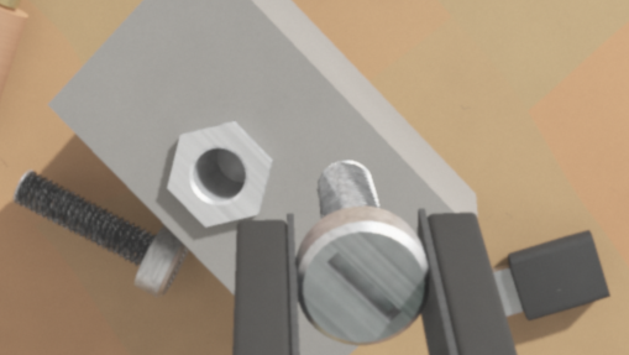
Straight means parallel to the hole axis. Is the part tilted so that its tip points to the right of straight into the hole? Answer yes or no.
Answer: no

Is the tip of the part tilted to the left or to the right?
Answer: The tip is tilted to the left.

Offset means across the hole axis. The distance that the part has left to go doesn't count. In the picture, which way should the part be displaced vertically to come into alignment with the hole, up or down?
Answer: Down

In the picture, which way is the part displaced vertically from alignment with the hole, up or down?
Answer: Up

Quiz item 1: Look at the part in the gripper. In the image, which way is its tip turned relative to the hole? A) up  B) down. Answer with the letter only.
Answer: A

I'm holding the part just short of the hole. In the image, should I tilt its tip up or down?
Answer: Down

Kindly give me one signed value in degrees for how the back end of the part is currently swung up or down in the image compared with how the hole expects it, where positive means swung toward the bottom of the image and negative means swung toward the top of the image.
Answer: +9°

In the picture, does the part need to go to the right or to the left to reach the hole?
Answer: It needs to go to the left.
